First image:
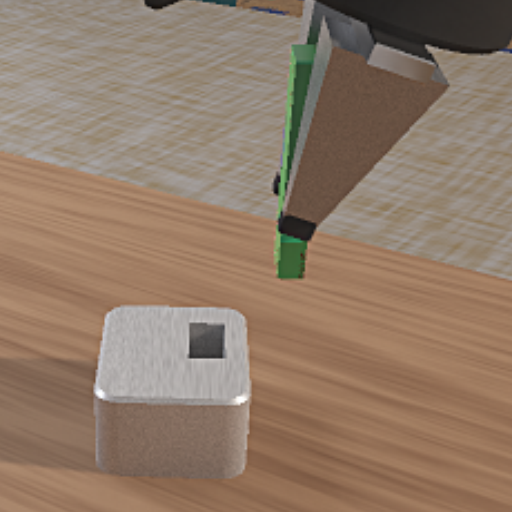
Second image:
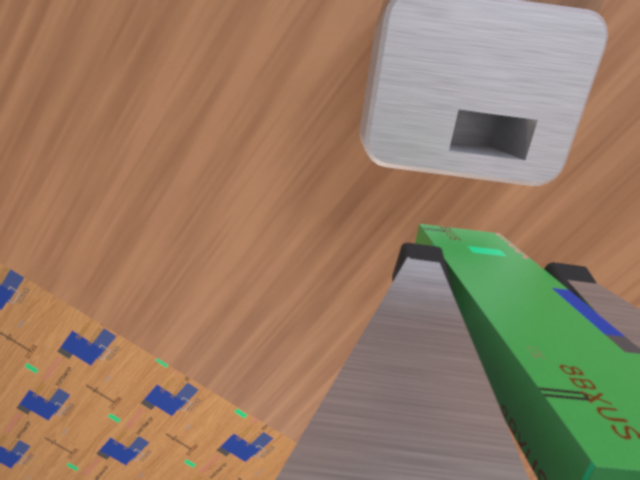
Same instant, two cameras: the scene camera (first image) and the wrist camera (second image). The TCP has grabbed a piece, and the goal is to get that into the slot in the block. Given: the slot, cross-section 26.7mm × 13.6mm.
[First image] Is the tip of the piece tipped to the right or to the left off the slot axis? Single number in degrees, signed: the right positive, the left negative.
0

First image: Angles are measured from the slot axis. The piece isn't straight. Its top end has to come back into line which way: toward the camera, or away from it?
toward

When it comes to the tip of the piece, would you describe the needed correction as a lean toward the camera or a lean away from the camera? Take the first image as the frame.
Away

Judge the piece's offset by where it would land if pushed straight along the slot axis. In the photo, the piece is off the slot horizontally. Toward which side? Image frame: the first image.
The right side

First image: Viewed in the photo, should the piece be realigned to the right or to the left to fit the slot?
Left

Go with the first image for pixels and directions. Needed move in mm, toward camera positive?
-16 mm

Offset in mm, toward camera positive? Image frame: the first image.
16 mm
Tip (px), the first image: (288, 266)
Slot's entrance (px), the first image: (207, 340)
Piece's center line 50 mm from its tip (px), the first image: (301, 119)
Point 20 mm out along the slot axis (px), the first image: (209, 292)
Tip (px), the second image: (455, 243)
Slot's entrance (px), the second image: (492, 135)
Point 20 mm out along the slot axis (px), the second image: (517, 143)
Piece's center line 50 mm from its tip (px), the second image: (564, 369)
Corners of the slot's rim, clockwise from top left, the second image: (458, 109), (538, 119), (525, 160), (448, 150)
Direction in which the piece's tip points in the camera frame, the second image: [-0.01, -0.37, 0.93]
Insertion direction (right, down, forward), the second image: [0.04, -0.36, 0.93]
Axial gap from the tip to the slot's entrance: 40 mm
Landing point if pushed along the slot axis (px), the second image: (424, 203)
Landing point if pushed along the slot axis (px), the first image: (279, 366)
